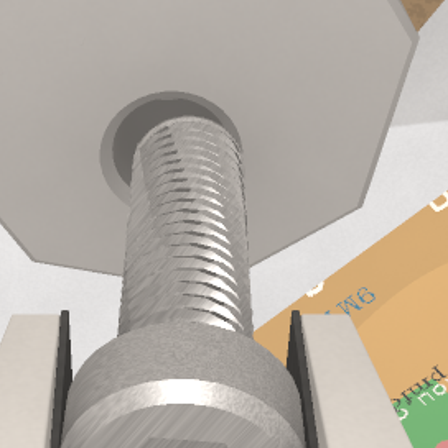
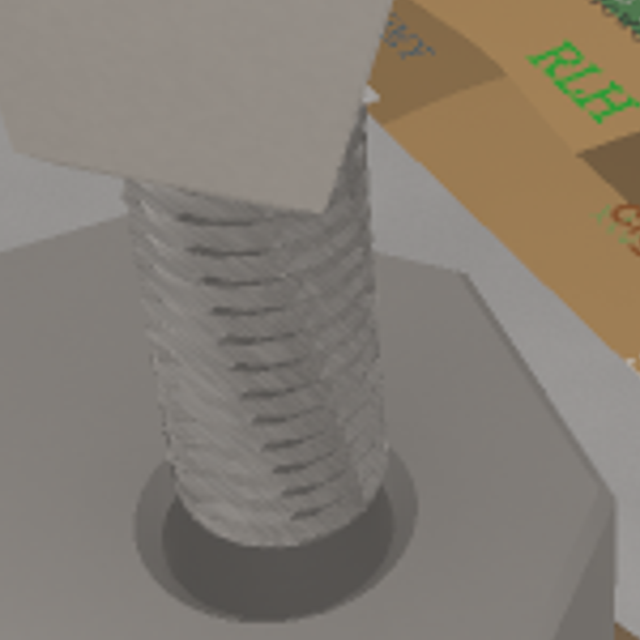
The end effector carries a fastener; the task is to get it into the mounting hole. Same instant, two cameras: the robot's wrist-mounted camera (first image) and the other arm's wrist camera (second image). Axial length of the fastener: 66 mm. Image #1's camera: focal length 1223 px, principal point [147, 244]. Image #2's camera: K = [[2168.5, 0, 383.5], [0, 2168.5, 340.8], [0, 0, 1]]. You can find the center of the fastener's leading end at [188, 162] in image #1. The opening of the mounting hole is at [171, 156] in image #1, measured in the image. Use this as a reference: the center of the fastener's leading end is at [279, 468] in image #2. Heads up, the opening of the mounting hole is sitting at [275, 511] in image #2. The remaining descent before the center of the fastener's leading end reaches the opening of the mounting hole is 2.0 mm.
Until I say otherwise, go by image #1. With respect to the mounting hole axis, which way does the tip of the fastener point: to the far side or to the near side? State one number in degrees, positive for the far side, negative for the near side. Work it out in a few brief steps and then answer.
Tip at [188, 162]
50 mm back along its center line: [184, 386]
If it were straight, that would be at [202, 375]
The difference has a component of 10.6 px to the far side
At about 7.34 px/mm, that's 10.6 / 7.34 = 1.4 mm
Its tail end leans asin(1.4 / 50) = 2° that way, so its tip points to the near side
Answer: -2
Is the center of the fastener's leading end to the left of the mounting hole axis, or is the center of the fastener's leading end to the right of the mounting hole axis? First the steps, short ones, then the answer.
Tip at [188, 162], mounting hole at [171, 156]
Gap along the axis ≈ 2.0 mm
Pushed straight in, it lands at [188, 156]
Its miss has a component of 17.2 px right
Scale that way ≈ 6.94 px/mm
Offset = 17.2 / 6.94 = 2.5 mm
Answer: Right
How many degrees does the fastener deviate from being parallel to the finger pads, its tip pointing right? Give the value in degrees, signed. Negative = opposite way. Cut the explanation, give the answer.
2
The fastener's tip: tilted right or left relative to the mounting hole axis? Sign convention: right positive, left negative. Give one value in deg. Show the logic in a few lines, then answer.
Tip at [188, 162]
50 mm back along its center line: [184, 386]
If it were straight, that would be at [202, 375]
The difference has a component of 18.5 px left
At about 9.25 px/mm, that's 18.5 / 9.25 = 2.0 mm
Its tail end leans asin(2.0 / 50) = 2° that way, so its tip points right
Answer: 2
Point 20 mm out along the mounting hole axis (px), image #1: [173, 226]
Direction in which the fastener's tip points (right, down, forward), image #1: [0.04, -0.54, 0.84]
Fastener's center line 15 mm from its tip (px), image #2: [263, 324]
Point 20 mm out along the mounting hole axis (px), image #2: [246, 310]
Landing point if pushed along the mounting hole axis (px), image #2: [282, 486]
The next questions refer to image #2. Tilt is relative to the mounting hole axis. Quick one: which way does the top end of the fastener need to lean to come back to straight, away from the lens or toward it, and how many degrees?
Away from the lens, 3°
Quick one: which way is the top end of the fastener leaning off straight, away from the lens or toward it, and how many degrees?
Toward the lens, 3°
